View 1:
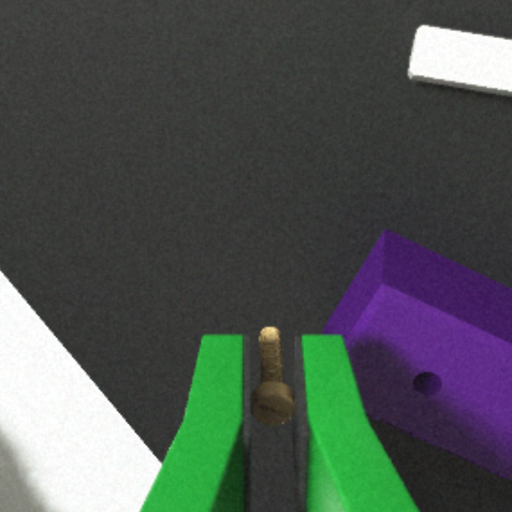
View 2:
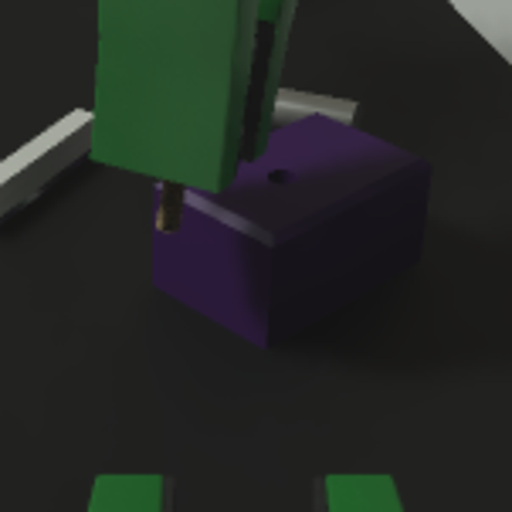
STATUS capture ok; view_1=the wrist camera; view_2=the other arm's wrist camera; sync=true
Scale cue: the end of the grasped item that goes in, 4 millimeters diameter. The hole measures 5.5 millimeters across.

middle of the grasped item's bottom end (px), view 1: (270, 334)
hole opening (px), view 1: (427, 383)
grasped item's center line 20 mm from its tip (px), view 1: (272, 409)
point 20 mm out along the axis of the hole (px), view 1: (429, 457)
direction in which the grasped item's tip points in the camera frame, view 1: [0.00, -0.50, 0.87]
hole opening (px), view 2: (282, 176)
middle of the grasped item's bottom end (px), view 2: (168, 228)
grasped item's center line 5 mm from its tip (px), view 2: (171, 200)
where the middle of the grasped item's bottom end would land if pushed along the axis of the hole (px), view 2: (167, 244)
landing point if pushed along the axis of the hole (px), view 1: (272, 325)
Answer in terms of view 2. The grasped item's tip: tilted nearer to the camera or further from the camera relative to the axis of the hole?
nearer
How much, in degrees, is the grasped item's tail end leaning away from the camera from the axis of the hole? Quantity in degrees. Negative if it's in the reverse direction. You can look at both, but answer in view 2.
8
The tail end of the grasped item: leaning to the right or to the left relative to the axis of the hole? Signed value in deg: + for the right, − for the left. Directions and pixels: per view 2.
6
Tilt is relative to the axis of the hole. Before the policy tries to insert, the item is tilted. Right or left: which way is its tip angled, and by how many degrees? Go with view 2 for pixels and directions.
Left, 6 degrees
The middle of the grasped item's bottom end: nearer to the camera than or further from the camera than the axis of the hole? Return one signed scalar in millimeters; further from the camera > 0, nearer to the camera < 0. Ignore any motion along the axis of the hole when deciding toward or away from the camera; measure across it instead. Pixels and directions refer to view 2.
-25
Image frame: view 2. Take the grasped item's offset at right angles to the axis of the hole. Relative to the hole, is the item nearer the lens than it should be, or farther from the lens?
Nearer
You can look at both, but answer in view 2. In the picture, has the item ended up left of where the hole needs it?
Yes
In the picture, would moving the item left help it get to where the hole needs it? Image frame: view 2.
No
